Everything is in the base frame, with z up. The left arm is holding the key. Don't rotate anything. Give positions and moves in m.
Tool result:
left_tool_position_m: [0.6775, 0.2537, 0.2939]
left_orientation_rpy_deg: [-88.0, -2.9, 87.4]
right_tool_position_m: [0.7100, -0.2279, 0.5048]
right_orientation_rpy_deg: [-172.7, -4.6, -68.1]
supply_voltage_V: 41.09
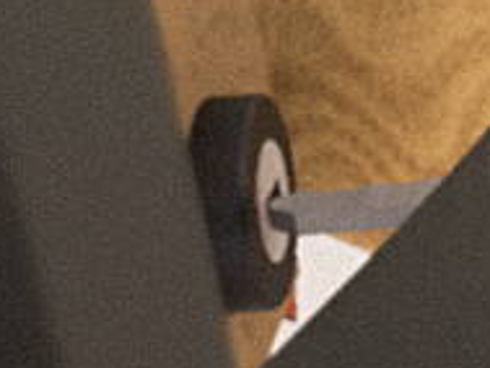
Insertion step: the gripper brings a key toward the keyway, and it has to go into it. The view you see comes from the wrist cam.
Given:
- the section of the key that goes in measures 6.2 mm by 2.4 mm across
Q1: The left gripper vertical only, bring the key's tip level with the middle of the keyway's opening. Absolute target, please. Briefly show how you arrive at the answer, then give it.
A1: Now at [0.6775, 0.2537, 0.2939]
Move by [0.0000, 0.0000, -0.0013]
x: 0.6775 + 0.0000 = 0.6775
y: 0.2537 + 0.0000 = 0.2537
z: 0.2939 - 0.0013 = 0.2926
Final answer: [0.6775, 0.2537, 0.2926]

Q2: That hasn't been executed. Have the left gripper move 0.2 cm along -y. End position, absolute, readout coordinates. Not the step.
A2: [0.6775, 0.2517, 0.2939]
